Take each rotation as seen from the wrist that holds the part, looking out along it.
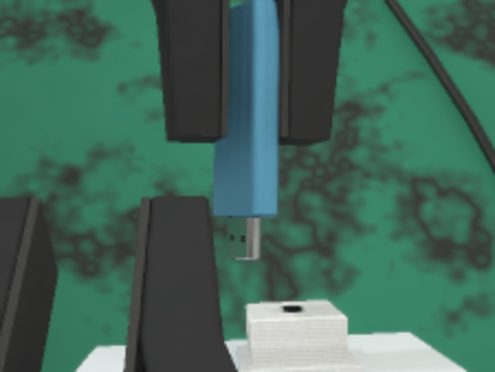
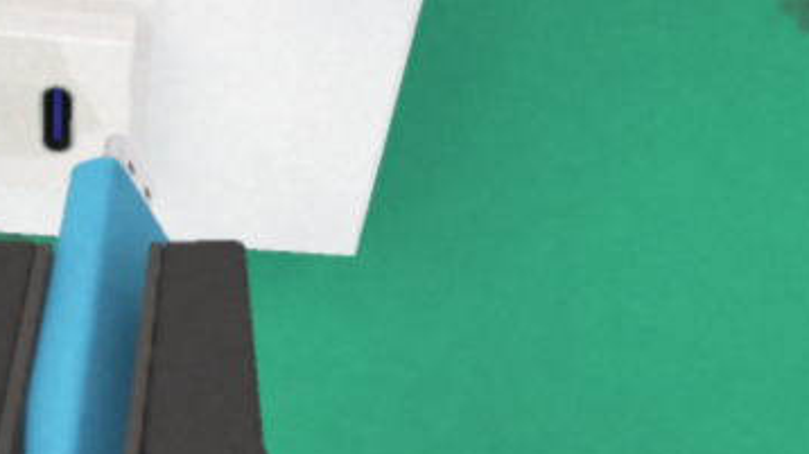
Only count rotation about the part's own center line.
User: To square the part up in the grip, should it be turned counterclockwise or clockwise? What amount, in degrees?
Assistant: Clockwise, 20 deg
